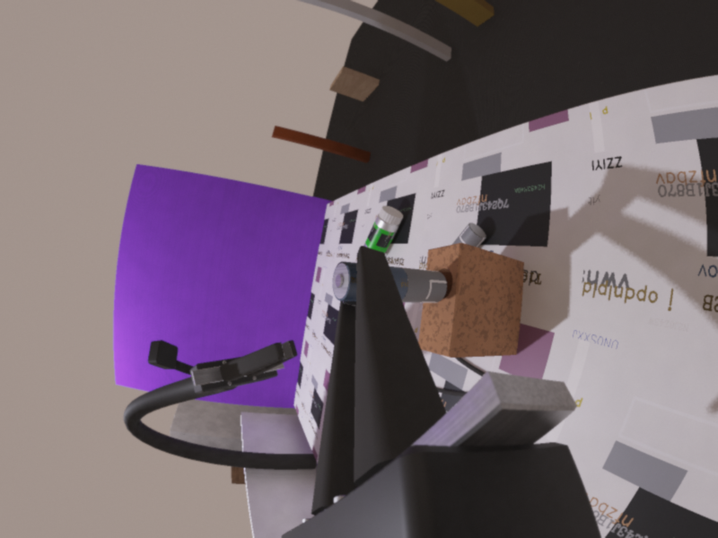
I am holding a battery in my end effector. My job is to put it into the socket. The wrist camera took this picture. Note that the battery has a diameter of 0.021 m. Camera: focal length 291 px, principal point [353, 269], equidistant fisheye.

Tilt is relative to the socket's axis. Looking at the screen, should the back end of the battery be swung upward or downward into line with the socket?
upward
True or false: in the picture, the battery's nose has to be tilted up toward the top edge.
False
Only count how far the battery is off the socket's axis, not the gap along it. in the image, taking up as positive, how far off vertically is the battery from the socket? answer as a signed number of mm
-2.9 mm
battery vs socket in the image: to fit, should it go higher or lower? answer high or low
high
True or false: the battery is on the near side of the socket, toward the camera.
True
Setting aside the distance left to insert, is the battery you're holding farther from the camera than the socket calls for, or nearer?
Nearer
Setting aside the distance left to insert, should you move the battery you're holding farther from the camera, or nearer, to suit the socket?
Farther
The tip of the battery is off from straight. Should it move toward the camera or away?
toward
